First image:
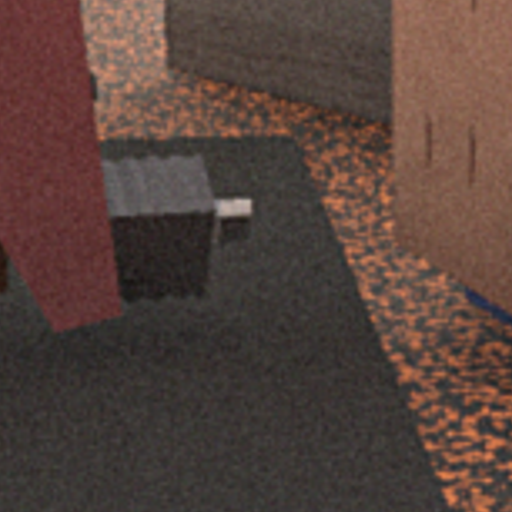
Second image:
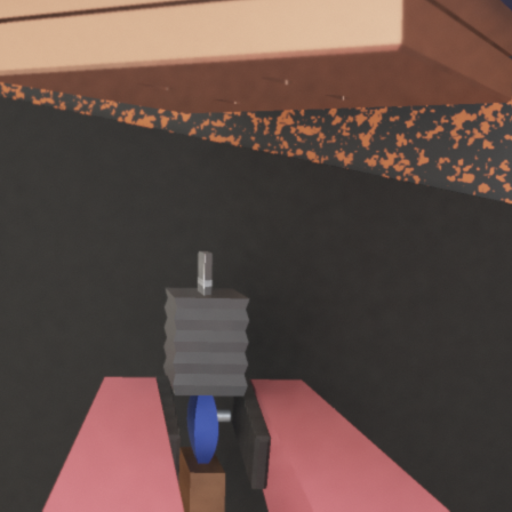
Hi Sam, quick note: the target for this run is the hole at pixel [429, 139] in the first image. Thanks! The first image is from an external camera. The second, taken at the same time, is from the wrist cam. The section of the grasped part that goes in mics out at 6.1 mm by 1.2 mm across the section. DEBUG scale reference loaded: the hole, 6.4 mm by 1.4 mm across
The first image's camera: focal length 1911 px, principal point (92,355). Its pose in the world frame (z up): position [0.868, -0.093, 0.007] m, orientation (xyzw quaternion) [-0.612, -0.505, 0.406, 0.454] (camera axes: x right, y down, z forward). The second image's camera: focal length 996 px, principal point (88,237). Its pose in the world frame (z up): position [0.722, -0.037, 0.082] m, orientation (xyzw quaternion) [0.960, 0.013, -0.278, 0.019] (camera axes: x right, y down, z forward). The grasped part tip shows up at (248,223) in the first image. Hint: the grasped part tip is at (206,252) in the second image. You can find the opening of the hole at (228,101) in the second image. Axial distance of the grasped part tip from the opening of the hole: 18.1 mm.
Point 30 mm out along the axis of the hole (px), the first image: (151,157)
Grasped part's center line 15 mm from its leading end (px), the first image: (113,231)
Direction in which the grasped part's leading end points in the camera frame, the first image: [0.99, -0.07, 0.15]
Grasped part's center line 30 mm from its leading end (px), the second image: (200,484)
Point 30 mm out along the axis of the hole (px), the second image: (223,359)
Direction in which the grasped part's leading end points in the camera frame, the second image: [0.02, -1.00, -0.04]
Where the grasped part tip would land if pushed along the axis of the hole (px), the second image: (208,109)
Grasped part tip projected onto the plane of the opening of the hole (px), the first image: (408,212)
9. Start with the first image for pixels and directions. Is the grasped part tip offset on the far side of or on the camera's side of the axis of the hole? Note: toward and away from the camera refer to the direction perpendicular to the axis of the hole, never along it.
Far side
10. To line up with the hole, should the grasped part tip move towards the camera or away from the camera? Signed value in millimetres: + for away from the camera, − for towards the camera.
-8.3
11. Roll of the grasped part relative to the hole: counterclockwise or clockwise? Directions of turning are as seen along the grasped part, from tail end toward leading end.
Clockwise
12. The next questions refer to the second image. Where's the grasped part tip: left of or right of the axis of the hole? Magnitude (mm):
Left, 2.4 mm
